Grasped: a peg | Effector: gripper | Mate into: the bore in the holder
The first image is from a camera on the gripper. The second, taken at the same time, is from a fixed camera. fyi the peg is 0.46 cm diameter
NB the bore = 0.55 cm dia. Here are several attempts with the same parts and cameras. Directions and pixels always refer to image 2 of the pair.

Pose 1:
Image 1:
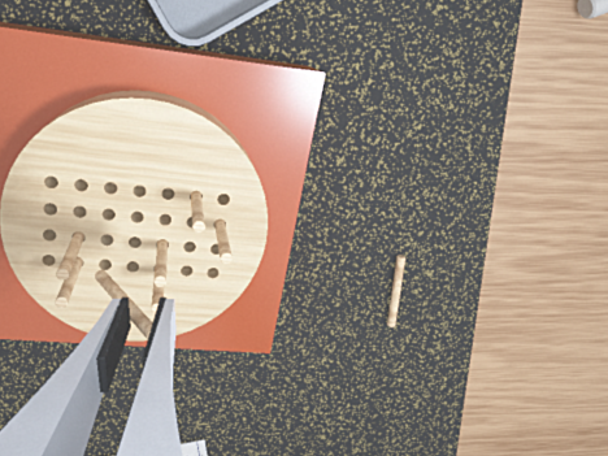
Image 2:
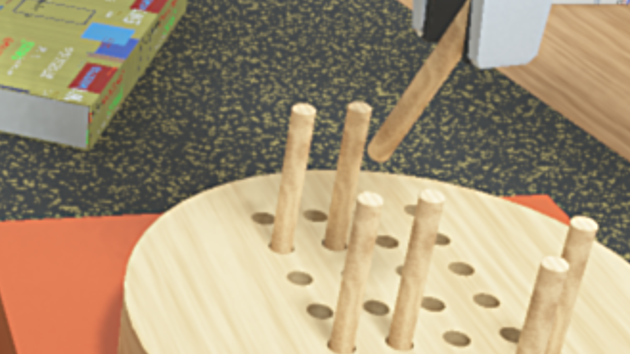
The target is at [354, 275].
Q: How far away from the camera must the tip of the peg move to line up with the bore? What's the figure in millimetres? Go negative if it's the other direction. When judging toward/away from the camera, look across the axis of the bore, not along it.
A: 1.5

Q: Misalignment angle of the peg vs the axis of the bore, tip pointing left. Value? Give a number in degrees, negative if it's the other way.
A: 15
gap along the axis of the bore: 29.2 mm

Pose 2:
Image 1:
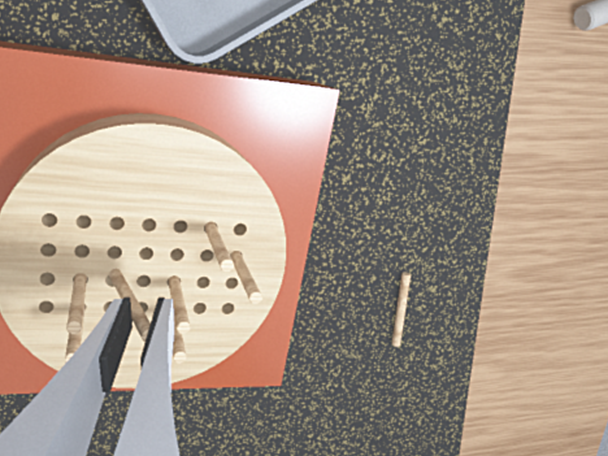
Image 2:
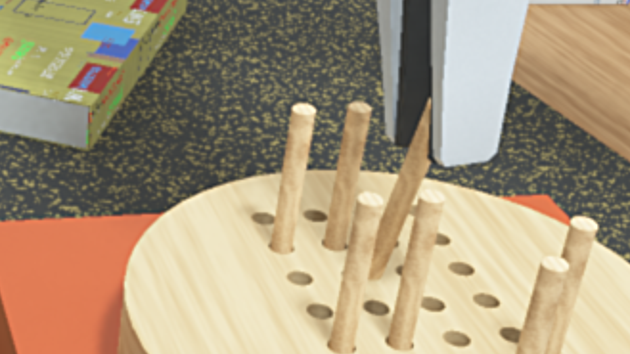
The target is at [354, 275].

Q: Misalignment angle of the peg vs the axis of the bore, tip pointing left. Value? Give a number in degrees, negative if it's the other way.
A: 8
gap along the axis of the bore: 0.6 mm

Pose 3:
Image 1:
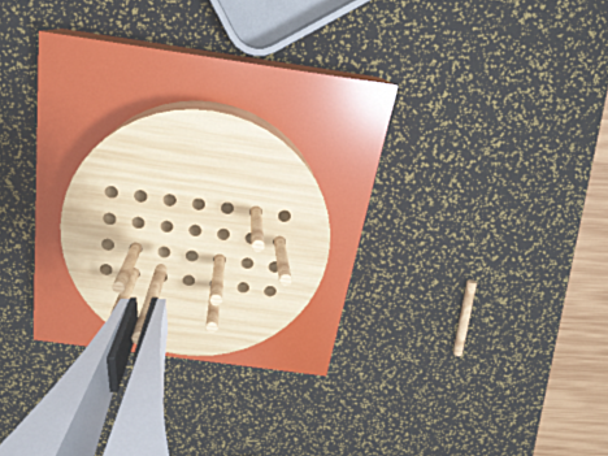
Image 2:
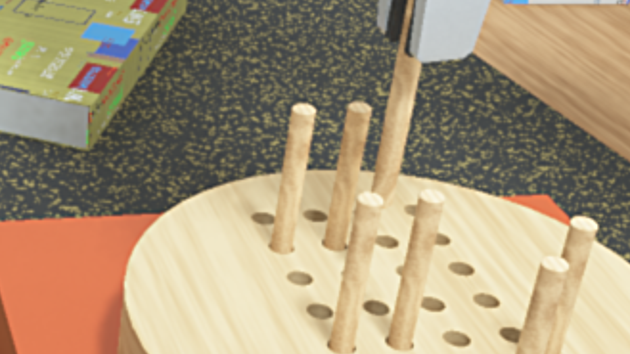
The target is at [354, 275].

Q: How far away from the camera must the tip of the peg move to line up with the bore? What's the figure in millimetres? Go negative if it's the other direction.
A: 0.4

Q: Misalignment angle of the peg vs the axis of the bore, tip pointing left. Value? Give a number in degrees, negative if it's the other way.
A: 0
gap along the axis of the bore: 17.8 mm

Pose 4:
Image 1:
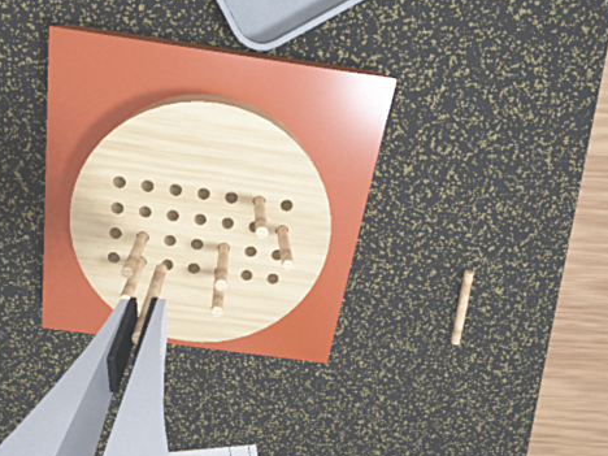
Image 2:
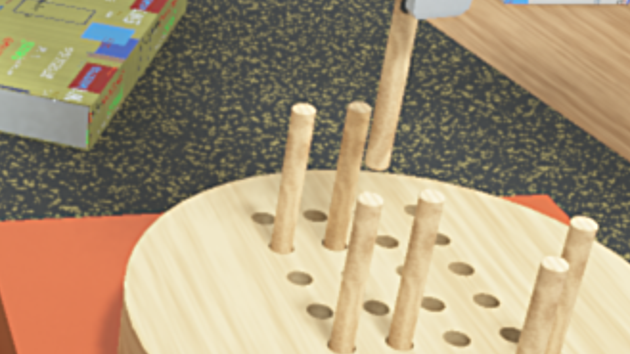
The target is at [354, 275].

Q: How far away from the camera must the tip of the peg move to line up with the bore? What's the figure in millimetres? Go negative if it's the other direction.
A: 0.0

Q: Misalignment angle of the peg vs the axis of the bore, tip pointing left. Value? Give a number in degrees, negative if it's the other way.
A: 0
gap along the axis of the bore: 25.7 mm

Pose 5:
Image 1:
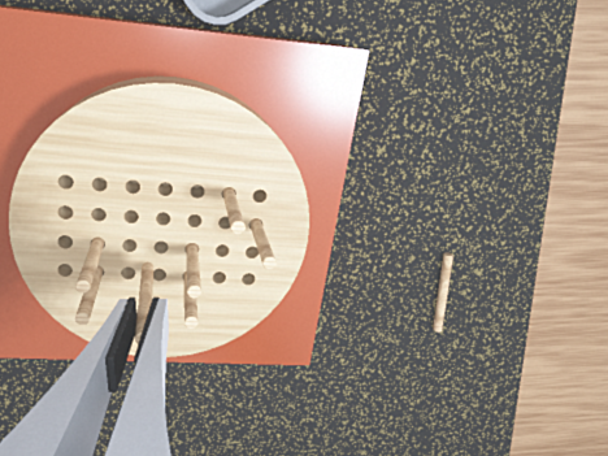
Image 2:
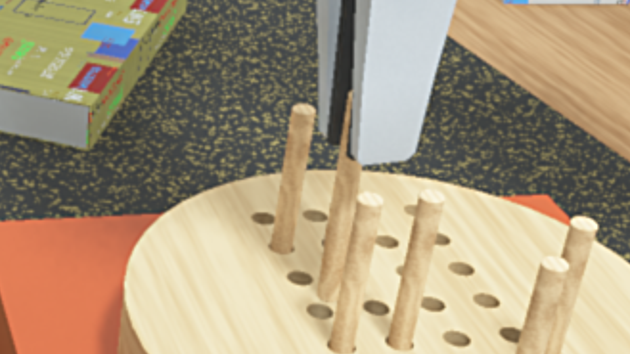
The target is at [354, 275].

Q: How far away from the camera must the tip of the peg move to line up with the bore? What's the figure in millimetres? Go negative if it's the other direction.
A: 10.3

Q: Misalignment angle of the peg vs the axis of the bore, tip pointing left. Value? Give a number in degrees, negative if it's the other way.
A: -1
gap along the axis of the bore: 0.2 mm

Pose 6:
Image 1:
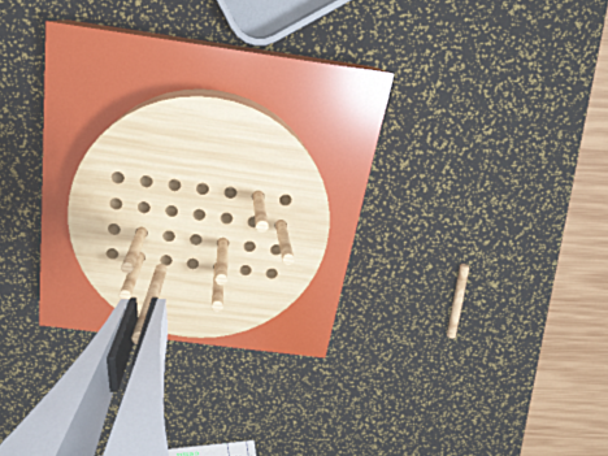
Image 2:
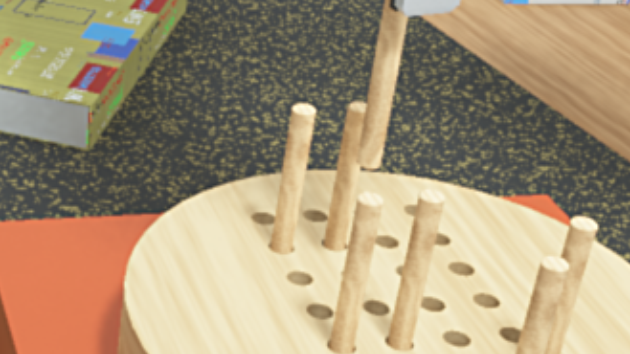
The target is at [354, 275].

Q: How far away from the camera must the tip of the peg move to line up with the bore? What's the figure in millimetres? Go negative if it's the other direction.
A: 1.1

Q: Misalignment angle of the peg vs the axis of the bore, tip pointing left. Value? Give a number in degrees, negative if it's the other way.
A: -1
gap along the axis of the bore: 26.1 mm
